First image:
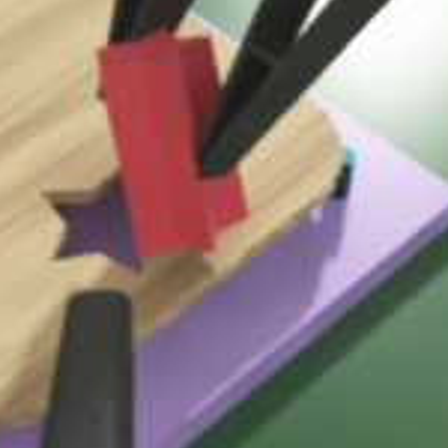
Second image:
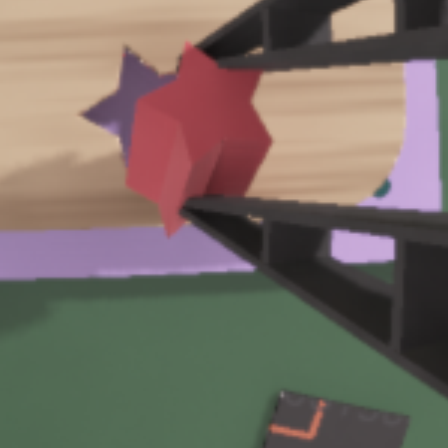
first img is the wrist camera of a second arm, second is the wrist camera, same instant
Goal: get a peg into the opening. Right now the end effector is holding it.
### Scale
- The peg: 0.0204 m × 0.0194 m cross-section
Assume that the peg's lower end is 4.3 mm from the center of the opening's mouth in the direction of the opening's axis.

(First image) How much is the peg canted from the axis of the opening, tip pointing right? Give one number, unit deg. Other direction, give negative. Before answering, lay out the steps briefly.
Tip at (188, 230)
30 mm back along its center line: (152, 69)
If it were straight, that would be at (196, 103)
The difference has a component of 45.1 px left
At about 6.16 px/mm, that's 45.1 / 6.16 = 7.3 mm
Its back end leans asin(7.3 / 30) = 14° that way, so its tip points right
Answer: 14

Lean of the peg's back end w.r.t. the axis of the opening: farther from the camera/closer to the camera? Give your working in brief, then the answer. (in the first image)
If it were straight, the peg would be seen about 42° from end-on
It's seen about 64° from end-on
Its back end leans 64 - 42 = 22° farther from the camera, so its tip points closer to the camera
Answer: Farther

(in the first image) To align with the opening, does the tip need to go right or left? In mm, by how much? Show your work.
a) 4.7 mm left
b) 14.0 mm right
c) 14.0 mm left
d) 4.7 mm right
Tip at (188, 230), opening at (107, 220)
Gap along the axis ≈ 4.3 mm
Pushed straight in, it lands at (187, 247)
Its miss has a component of 80.3 px right
Scale that way ≈ 5.75 px/mm
Offset = 80.3 / 5.75 = 14.0 mm
Answer: c

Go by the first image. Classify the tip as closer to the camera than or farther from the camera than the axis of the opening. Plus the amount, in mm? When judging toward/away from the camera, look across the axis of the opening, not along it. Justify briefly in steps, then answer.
Tip at (188, 230), opening at (107, 220)
Gap along the axis ≈ 4.3 mm
Pushed straight in, it lands at (187, 247)
Its miss has a component of 23.6 px closer to the camera
Scale that way ≈ 4.35 px/mm
Offset = 23.6 / 4.35 = 5.4 mm
Answer: Closer, 5.4 mm

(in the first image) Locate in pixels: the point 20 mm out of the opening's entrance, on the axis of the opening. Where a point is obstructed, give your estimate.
(109, 139)

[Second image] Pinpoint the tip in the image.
(183, 186)

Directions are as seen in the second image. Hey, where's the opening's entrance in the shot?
(149, 112)

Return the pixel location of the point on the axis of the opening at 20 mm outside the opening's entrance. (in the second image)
(150, 108)

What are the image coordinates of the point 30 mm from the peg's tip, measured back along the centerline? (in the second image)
(207, 111)

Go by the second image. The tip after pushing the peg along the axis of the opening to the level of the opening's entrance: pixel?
(182, 184)

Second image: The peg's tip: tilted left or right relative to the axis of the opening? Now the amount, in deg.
Left, 4 degrees
